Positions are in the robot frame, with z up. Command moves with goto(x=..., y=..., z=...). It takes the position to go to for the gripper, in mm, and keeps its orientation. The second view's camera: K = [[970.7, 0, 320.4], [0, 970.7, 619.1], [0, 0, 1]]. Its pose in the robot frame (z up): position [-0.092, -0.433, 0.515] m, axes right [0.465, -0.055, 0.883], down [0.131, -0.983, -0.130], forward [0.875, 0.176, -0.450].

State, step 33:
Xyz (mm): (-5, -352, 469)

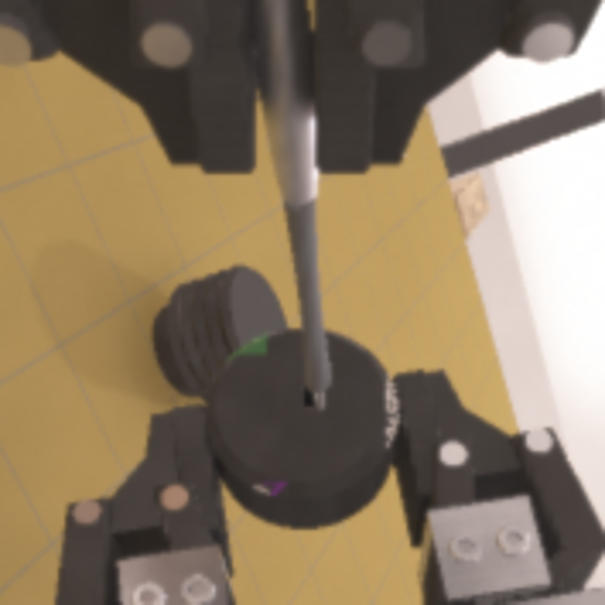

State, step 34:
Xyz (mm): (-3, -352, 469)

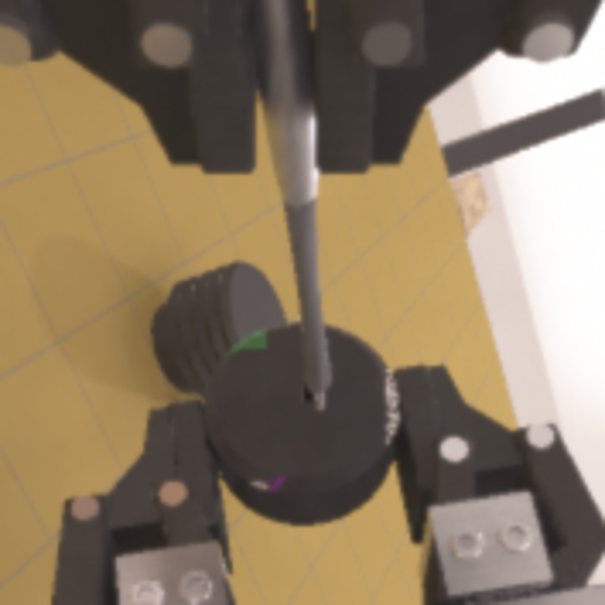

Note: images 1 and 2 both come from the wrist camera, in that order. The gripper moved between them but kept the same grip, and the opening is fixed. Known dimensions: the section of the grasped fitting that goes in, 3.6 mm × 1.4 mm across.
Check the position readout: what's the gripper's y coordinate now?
-352
